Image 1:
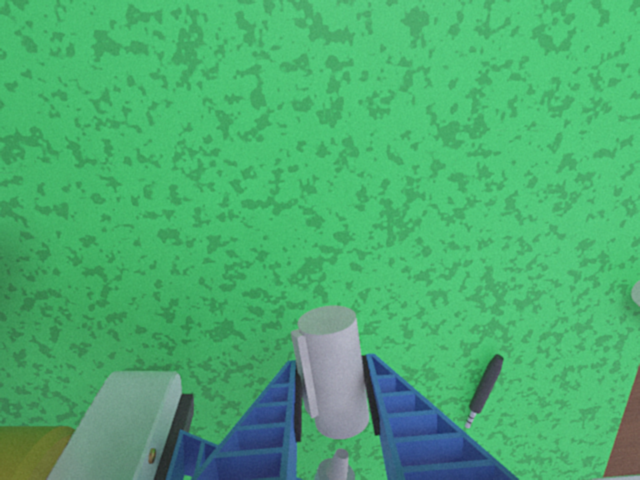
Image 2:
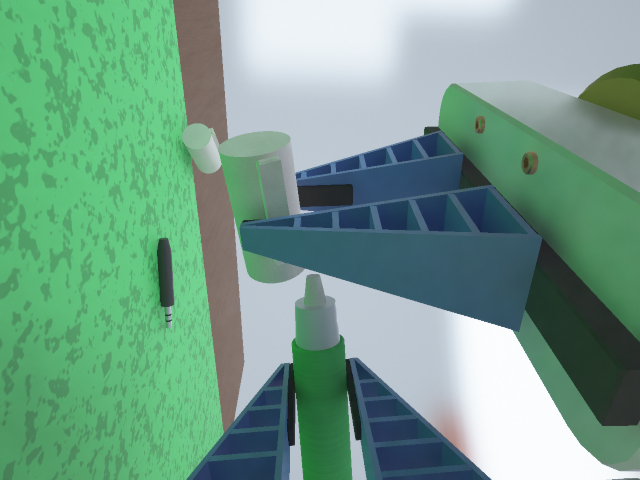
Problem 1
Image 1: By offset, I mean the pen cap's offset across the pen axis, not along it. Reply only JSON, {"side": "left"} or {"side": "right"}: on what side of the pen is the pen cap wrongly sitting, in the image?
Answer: {"side": "left"}
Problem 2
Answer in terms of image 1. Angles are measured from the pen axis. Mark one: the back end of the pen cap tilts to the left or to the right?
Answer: left
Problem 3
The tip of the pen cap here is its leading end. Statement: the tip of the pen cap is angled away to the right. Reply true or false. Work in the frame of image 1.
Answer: true
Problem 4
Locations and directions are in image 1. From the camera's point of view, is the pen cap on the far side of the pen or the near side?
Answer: The far side
